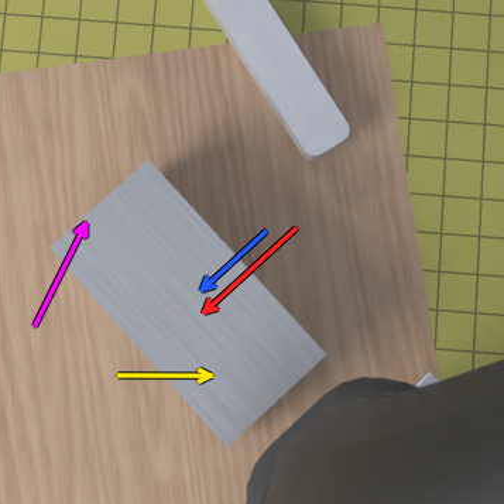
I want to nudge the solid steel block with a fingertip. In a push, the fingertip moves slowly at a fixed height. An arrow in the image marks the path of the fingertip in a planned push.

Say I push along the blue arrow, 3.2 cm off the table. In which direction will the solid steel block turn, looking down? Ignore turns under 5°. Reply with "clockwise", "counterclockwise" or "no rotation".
no rotation
